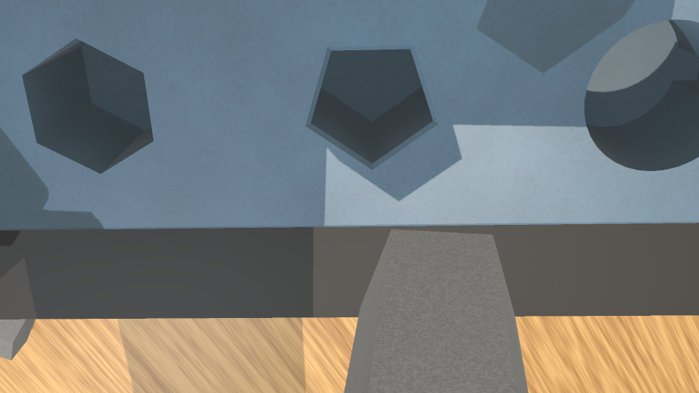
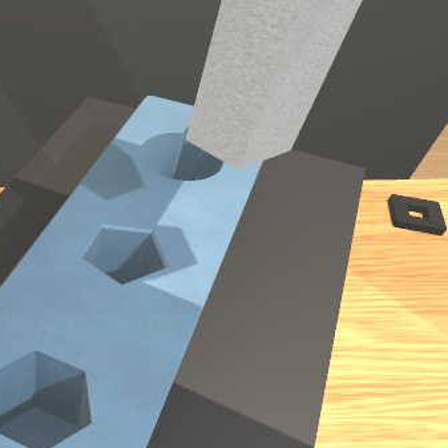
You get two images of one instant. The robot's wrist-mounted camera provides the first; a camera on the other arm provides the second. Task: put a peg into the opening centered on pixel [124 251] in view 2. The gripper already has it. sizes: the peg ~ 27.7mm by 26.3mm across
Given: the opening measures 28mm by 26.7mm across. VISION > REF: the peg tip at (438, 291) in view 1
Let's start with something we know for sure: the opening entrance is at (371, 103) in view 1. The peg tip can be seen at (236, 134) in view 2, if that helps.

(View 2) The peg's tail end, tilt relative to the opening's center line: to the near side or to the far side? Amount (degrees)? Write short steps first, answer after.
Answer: If it were straight, the peg would be seen about 61° from end-on
It's seen about 56° from end-on
Its tail end leans 61 - 56 = 5° to the near side, so its tip points to the far side
Answer: near side, 5°
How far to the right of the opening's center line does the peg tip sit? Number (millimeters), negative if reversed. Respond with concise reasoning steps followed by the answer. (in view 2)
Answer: Tip at (236, 134), opening at (124, 251)
Gap along the axis ≈ 44.5 mm
Pushed straight in, it lands at (196, 251)
Its miss has a component of 69.6 px right
Scale that way ≈ 2.96 px/mm
Offset = 69.6 / 2.96 = 23.5 mm
Answer: 23.5
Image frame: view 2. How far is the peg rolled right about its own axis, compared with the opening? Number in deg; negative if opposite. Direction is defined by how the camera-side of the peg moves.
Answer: -2
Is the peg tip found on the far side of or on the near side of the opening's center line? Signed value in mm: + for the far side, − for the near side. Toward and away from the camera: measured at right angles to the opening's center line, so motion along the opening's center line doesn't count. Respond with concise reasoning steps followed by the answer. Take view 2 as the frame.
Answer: View 2: tip at (236, 134), opening at (124, 251)
View 1: tip at (438, 291), opening at (371, 103)
Let g be the gap along the axis, d the offset away from view 2's camera, and s the offset to the right in view 2
s ≈ 23.5 mm
In view 2 it looks 36.5 mm out along the axis: 0.73 g + 0.68 d - 0.06 s = 36.5
In view 1 it looks 11.8 mm across the axis (right is positive): 0.99 d + 0.16 s = 11.8
Solving: g = 44.4 mm, d = 8.1 mm
Answer: 8.1
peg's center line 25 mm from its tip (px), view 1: (437, 384)
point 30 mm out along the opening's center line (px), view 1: (371, 147)
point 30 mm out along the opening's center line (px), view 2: (138, 178)
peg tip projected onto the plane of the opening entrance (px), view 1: (421, 193)
